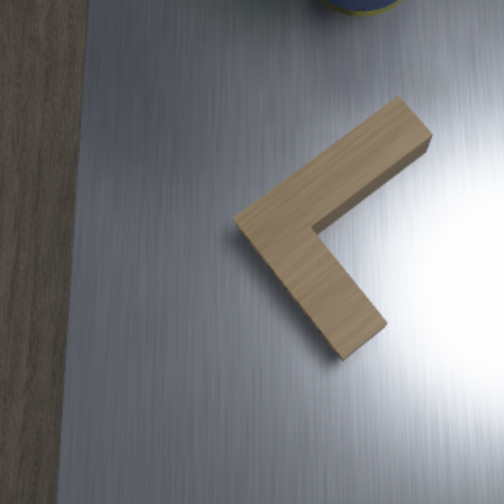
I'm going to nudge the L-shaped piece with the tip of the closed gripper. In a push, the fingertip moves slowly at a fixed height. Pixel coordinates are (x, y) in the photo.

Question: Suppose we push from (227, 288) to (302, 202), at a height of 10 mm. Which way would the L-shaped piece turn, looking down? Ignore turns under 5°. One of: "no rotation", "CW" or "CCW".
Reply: CW
